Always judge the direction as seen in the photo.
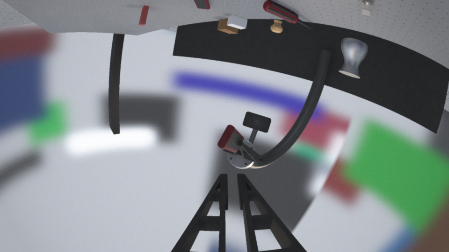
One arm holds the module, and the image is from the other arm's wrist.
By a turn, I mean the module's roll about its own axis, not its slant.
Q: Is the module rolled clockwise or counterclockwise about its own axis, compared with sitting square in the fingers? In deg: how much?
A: Clockwise, 9°

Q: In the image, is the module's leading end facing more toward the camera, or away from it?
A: Toward
